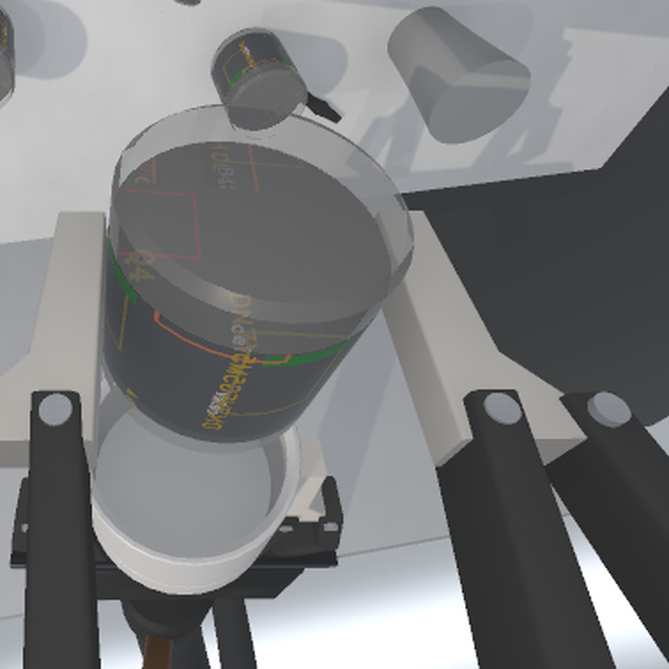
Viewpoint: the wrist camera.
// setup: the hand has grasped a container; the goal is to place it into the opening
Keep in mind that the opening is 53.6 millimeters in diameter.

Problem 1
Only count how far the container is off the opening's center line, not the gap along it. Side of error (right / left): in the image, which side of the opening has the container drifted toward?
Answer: Right
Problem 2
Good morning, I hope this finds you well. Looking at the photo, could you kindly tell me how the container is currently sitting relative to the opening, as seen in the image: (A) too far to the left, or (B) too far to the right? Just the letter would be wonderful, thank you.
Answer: B
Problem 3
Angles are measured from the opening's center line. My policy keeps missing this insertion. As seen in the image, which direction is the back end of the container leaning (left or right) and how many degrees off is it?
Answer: Right, 5.7 degrees
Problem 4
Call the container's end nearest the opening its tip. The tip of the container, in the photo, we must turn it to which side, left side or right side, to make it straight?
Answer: right
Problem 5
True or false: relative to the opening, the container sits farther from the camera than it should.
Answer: True
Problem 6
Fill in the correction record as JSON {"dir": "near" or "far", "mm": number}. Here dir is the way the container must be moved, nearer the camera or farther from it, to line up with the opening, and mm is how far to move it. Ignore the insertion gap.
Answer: {"dir": "near", "mm": 10.3}
